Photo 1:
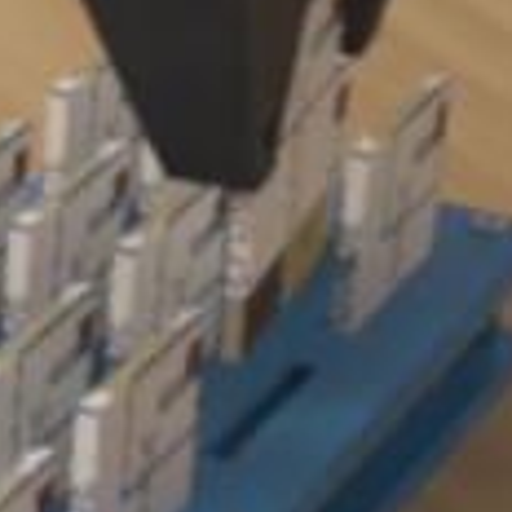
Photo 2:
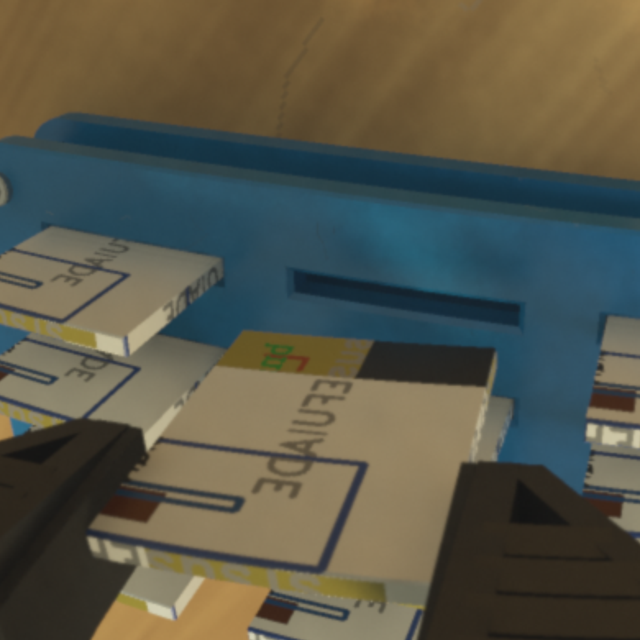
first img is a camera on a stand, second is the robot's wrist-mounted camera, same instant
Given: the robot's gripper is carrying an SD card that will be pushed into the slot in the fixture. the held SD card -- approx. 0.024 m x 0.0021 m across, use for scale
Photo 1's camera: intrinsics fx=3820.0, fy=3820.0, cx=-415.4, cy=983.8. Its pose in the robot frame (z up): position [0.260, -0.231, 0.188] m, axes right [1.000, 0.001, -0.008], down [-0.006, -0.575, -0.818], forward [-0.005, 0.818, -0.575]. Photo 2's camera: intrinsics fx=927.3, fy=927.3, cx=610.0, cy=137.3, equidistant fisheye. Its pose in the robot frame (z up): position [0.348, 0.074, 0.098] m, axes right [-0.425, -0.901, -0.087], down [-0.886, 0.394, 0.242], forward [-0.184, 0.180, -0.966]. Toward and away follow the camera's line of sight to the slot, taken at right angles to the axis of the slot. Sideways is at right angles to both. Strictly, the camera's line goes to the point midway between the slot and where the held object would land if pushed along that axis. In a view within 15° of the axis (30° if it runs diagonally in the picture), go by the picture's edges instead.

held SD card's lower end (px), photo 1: (272, 305)
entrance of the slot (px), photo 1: (262, 405)
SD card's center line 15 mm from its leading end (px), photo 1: (283, 167)
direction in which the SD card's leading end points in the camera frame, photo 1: [0.05, 0.77, 0.64]
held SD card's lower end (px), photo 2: (366, 349)
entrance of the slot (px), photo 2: (401, 301)
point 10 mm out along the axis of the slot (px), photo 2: (369, 344)
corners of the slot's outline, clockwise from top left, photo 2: (291, 272), (519, 306), (517, 329), (292, 294)
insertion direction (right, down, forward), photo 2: [0.09, -0.24, 0.97]
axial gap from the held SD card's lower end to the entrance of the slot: 10.9 mm
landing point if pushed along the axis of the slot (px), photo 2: (401, 301)
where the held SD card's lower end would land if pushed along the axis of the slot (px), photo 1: (262, 405)
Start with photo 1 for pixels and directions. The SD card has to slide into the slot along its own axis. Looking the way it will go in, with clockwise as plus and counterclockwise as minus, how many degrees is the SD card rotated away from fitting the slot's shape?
-3°
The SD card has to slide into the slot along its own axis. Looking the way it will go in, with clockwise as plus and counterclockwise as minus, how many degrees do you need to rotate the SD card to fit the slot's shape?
+3°
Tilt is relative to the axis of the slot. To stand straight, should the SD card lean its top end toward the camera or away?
away
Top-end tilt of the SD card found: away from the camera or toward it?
The top end is tilted 5° toward the camera.
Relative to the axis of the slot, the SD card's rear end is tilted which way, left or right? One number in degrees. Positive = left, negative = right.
1
